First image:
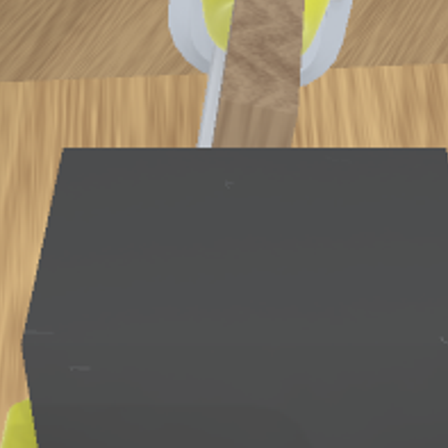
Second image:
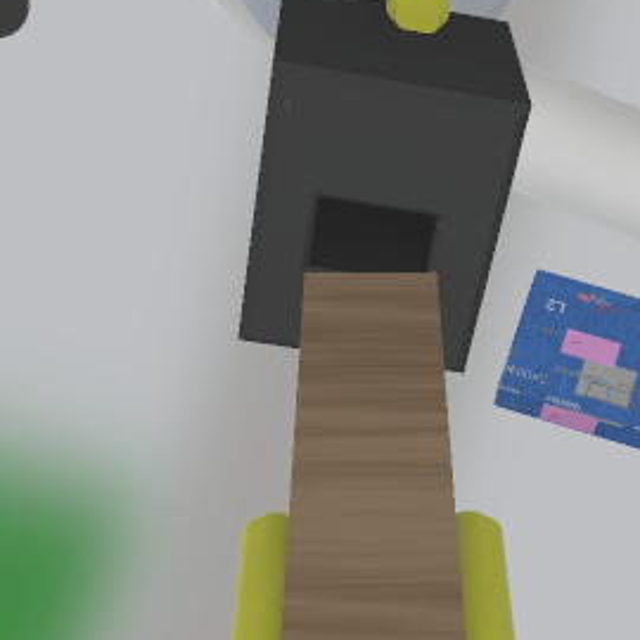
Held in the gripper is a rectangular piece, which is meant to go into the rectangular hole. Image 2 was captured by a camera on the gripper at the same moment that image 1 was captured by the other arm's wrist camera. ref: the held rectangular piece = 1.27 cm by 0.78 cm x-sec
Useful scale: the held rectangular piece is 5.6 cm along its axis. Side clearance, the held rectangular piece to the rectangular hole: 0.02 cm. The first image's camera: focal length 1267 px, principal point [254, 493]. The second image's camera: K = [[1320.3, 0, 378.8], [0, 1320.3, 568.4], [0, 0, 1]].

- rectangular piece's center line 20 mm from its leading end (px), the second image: [371, 429]
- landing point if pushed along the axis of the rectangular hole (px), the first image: [247, 263]
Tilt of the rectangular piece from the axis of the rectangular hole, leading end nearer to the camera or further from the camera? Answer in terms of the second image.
nearer
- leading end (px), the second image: [370, 307]
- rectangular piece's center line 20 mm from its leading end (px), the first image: [258, 73]
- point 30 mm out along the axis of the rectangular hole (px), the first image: [265, 112]
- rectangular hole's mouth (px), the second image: [372, 243]
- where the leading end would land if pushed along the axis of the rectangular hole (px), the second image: [369, 227]
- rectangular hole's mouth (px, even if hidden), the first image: [267, 269]
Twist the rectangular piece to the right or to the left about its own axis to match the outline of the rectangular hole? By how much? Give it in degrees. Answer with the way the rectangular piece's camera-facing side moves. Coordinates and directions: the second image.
10 deg right
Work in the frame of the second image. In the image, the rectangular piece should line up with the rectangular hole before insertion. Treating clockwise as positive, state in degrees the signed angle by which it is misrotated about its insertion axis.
-10°
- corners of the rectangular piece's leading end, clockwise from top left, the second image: [304, 272], [436, 271], [434, 340], [307, 341]
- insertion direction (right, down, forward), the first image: [0.00, 0.70, -0.71]
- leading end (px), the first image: [248, 163]
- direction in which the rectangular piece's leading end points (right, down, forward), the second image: [-0.01, -0.68, 0.74]
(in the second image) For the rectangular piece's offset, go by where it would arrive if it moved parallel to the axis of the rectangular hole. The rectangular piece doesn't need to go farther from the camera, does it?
Yes, it does.
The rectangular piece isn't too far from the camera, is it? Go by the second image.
No, it isn't.
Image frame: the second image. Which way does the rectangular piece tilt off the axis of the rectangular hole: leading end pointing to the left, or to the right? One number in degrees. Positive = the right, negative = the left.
0
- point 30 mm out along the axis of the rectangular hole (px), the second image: [375, 389]
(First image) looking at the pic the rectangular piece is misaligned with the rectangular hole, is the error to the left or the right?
to the left
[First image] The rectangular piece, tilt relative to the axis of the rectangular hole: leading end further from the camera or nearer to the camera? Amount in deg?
0 deg
